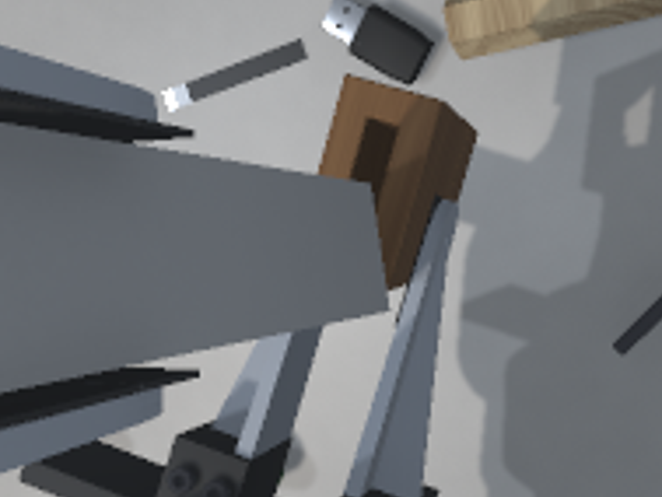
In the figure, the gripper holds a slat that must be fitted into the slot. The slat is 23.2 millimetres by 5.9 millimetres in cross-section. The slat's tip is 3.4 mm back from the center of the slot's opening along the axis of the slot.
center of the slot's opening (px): [365, 182]
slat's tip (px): [366, 249]
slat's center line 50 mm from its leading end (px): [182, 253]
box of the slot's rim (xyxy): [333, 116, 399, 248]
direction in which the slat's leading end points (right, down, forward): [0.35, -0.01, 0.94]
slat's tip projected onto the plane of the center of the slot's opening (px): [371, 249]

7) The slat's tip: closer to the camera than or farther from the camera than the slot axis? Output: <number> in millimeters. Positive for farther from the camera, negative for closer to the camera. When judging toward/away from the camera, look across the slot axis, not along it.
-1.3

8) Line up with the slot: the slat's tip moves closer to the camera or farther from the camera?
farther

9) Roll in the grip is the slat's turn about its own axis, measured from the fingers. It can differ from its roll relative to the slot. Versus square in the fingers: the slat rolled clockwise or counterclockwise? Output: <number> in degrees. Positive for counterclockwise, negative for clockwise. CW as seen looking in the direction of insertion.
8

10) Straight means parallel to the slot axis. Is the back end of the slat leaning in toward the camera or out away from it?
away

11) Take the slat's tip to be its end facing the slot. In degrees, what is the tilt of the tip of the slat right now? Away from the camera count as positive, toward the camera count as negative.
-10°

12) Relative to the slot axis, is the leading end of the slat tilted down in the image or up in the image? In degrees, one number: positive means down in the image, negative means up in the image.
1

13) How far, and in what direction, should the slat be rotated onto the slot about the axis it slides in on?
27 degrees clockwise
